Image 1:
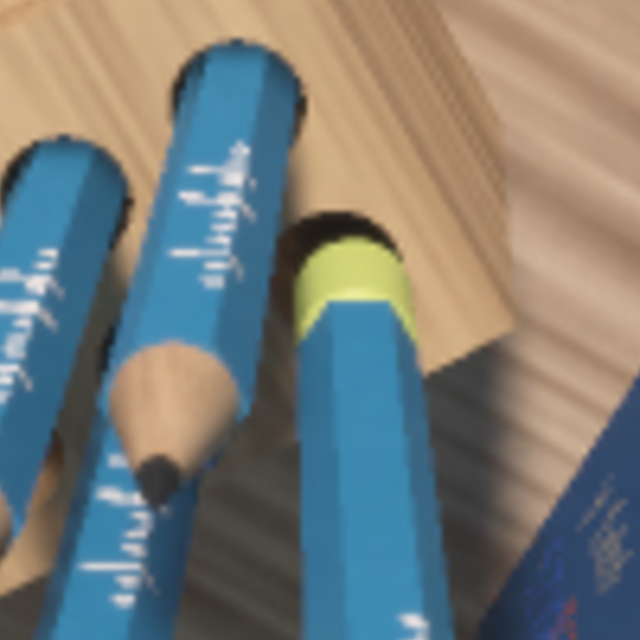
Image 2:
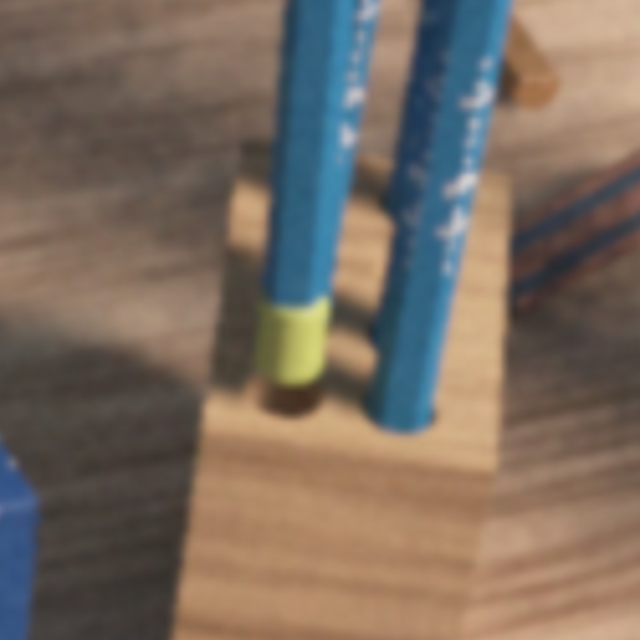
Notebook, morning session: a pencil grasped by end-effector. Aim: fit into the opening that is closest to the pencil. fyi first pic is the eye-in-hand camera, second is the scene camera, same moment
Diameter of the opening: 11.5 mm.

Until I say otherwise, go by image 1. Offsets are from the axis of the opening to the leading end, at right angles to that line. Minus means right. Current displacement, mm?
-1.5 mm
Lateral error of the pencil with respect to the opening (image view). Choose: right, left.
Right
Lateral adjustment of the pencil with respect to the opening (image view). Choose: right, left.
Left
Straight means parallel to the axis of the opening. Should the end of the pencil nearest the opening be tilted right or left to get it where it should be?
right
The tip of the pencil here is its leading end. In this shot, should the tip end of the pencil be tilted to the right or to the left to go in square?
It should be tilted to the right.
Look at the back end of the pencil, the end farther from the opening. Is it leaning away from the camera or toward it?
Away
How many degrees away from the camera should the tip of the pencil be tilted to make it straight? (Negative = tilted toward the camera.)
2.1°
